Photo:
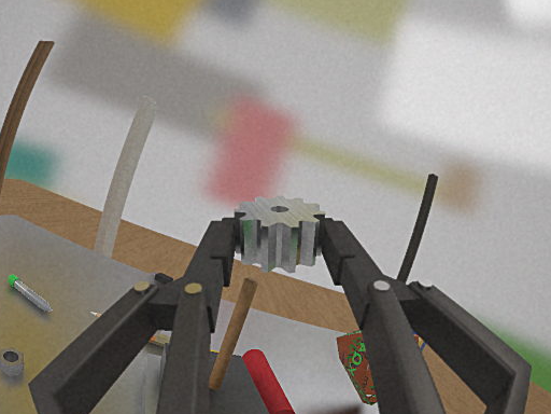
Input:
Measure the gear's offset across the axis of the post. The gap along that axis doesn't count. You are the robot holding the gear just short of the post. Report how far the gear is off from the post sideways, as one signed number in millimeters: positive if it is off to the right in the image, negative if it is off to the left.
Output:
+6.8 mm
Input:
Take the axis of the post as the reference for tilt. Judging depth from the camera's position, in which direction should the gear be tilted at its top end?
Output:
Away from the camera's position
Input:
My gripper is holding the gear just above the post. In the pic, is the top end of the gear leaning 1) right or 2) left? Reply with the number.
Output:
2
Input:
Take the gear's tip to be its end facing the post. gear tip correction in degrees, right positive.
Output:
-16
